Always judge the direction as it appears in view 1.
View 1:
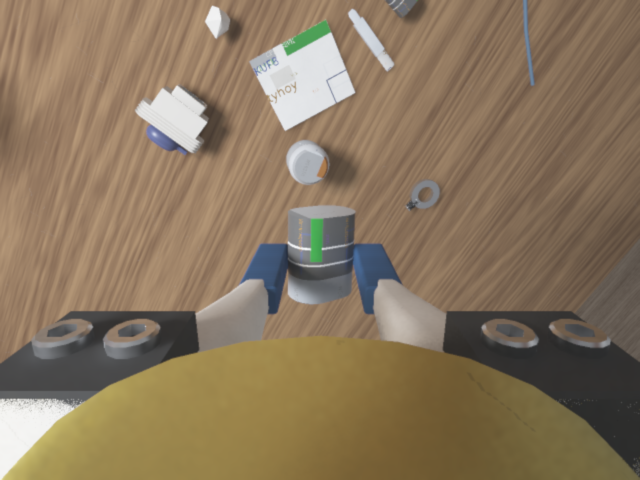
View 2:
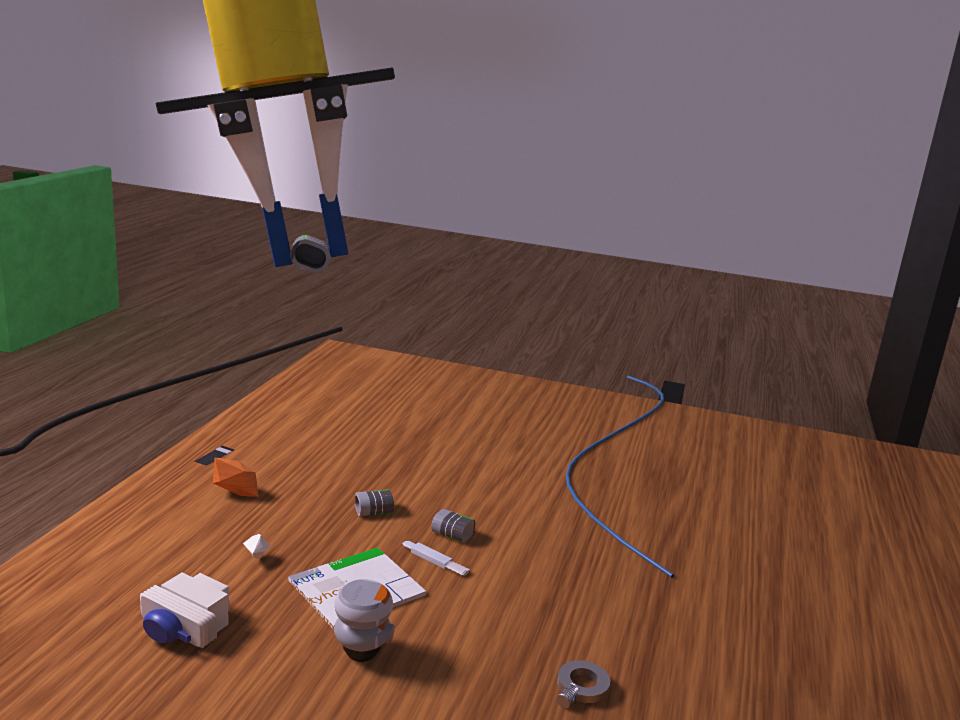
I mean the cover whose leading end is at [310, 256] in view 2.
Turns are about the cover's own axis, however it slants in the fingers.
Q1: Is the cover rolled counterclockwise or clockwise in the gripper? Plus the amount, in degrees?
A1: Counterclockwise, 31 degrees
